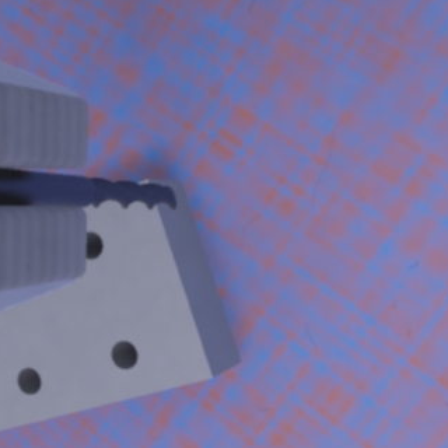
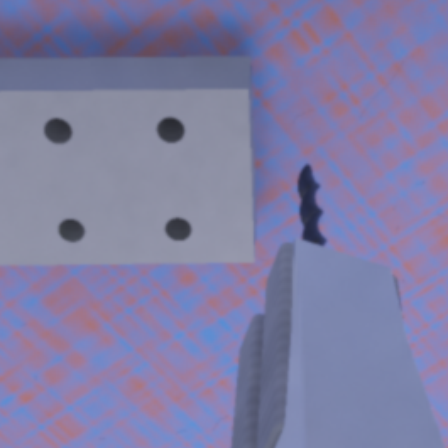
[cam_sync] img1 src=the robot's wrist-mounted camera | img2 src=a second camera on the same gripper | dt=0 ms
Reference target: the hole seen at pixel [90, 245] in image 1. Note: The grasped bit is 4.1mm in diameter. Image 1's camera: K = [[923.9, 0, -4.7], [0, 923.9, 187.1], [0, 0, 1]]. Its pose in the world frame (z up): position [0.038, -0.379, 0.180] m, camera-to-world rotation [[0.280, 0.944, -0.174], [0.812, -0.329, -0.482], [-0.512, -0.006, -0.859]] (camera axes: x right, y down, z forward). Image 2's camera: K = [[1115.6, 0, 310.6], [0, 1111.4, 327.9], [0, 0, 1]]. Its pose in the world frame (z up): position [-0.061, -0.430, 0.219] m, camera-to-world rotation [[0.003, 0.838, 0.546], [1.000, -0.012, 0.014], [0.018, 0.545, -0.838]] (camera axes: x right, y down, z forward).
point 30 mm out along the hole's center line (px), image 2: (155, 200)
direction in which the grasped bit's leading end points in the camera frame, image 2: [-0.04, -0.53, 0.85]

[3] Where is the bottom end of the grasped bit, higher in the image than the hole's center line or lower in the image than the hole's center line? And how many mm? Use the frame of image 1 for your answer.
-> 7.3 mm higher

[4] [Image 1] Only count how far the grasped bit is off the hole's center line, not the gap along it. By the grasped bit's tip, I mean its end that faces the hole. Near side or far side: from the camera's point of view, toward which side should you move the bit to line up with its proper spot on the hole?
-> Far side

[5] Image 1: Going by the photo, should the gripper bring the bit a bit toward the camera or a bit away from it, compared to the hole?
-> A bit away from the camera, 24.9 mm.

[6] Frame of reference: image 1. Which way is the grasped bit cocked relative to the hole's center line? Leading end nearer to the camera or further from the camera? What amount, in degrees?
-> 1 degree further

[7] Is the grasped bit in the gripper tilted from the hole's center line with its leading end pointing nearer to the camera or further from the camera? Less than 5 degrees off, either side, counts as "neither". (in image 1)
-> neither
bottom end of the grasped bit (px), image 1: (170, 197)
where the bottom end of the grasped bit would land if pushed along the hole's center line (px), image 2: (306, 124)
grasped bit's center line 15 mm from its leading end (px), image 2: (311, 212)
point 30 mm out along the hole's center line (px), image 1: (12, 254)
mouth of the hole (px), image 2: (170, 130)

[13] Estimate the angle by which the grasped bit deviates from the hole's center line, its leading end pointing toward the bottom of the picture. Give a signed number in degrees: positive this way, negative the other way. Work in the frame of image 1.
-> 1
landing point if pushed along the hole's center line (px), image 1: (214, 197)
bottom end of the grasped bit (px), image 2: (307, 174)
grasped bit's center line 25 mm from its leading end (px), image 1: (108, 193)
